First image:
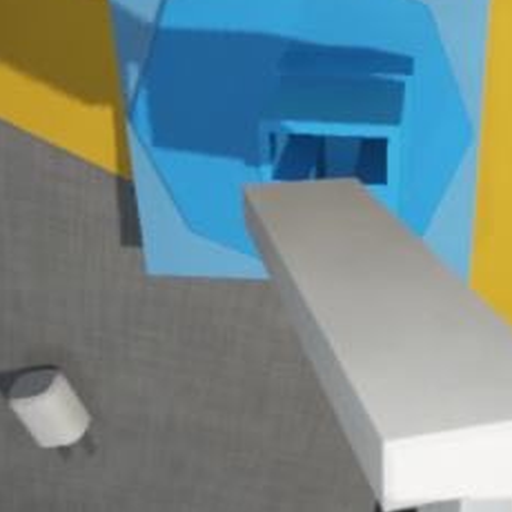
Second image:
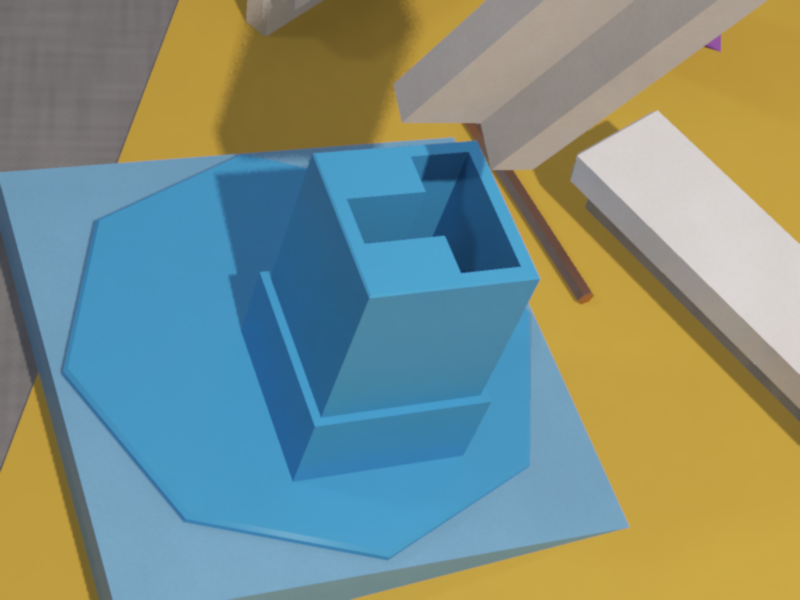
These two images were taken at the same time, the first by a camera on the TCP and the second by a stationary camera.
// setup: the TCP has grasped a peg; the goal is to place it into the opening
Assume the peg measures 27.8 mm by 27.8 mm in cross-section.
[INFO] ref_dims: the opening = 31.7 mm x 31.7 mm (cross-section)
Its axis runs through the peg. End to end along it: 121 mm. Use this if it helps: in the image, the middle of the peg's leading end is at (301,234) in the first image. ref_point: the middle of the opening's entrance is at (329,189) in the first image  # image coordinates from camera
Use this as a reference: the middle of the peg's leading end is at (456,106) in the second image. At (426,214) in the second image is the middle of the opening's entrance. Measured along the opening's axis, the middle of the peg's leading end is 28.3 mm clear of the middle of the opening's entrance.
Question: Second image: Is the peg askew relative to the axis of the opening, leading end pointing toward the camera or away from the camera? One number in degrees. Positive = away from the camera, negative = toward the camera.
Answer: 11
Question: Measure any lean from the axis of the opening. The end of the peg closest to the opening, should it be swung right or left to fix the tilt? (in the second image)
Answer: It should be swung right.
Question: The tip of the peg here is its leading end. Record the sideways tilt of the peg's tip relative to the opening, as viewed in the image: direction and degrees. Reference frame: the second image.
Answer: Left, 17°
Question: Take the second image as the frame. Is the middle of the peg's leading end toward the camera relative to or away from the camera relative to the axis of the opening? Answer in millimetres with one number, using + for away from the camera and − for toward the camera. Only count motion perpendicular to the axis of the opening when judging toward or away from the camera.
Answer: 3
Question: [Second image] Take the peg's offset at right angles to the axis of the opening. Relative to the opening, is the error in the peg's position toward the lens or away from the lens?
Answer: Away from the lens
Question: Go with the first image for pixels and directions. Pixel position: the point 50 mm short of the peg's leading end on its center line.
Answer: (351,310)
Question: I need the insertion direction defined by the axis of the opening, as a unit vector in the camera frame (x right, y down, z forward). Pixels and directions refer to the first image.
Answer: [0.00, -0.51, 0.86]
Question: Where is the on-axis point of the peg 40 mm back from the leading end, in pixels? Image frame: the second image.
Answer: (566,14)
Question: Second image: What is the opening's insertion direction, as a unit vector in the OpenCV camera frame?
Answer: [-0.26, 0.61, 0.75]
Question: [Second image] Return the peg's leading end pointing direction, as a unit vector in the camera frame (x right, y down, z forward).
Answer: [-0.46, 0.32, 0.83]
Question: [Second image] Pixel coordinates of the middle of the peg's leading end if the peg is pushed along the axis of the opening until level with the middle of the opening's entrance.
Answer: (418,199)
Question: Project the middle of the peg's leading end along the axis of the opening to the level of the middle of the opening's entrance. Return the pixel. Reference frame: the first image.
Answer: (315,190)
